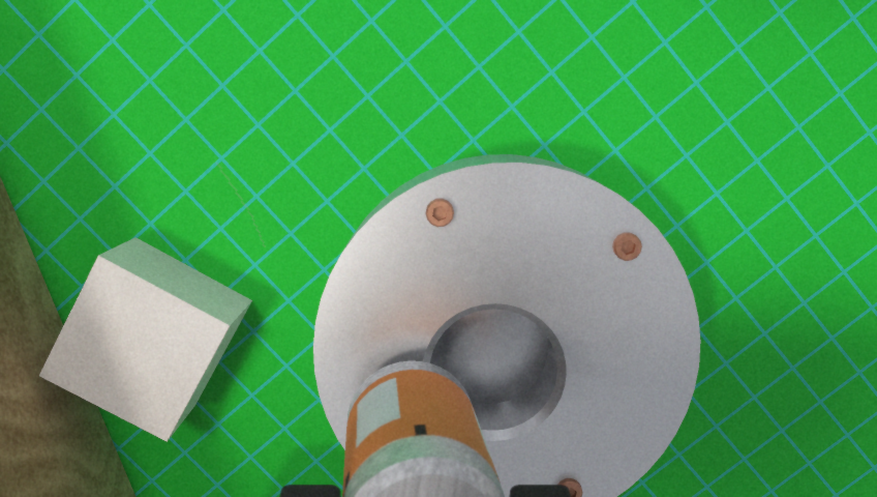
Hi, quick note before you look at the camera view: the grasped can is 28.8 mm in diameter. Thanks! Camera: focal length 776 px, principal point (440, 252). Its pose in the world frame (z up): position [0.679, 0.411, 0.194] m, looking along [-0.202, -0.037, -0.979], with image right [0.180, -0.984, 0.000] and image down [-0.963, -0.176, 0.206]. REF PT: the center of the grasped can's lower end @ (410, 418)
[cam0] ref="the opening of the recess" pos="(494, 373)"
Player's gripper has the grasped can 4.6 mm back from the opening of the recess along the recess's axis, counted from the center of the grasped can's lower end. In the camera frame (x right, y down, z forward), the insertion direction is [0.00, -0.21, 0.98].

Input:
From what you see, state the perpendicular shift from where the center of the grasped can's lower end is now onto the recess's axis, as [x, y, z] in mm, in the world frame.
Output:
[12.4, -17.5, 0.0]
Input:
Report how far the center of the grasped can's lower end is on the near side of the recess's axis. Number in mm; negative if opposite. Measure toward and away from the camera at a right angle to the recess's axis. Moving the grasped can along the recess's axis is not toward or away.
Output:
-8.3
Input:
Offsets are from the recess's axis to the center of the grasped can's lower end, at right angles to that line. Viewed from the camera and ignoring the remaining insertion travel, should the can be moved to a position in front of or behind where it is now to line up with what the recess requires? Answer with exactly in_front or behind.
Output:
in_front
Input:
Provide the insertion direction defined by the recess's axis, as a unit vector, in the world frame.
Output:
[0.00, 0.00, -1.00]
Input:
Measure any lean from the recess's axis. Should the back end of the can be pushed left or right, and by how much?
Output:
Left, 5°
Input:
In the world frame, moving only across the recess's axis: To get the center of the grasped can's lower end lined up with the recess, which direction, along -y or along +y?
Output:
-y
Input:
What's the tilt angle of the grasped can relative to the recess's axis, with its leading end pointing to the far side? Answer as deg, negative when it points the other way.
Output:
1
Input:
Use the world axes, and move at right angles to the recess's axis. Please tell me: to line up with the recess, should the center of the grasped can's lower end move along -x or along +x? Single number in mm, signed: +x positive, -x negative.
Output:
12.4
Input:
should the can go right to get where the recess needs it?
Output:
yes
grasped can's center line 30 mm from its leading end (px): (418, 479)
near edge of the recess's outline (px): (492, 311)
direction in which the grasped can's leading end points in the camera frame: [-0.09, -0.18, 0.98]
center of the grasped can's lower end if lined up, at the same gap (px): (495, 380)
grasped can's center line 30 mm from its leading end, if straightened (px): (404, 482)
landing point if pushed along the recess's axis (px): (411, 409)
